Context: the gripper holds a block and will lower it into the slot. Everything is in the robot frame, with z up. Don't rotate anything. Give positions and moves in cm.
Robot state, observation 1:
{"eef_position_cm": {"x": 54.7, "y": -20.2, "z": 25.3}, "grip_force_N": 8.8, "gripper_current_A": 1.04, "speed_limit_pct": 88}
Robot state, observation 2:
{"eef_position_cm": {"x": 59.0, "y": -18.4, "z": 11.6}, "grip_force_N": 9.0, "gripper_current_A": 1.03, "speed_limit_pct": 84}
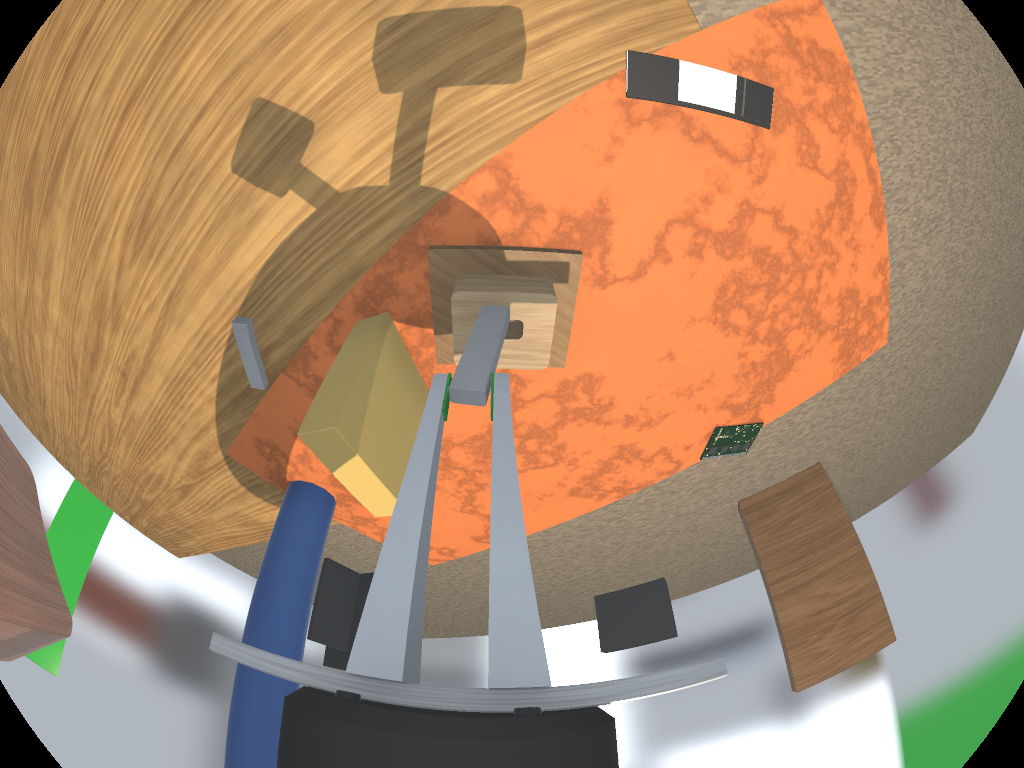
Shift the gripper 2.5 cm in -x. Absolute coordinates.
{"x": 56.5, "y": -18.4, "z": 11.6}
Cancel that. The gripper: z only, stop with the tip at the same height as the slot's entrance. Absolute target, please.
{"x": 59.0, "y": -18.4, "z": 11.3}
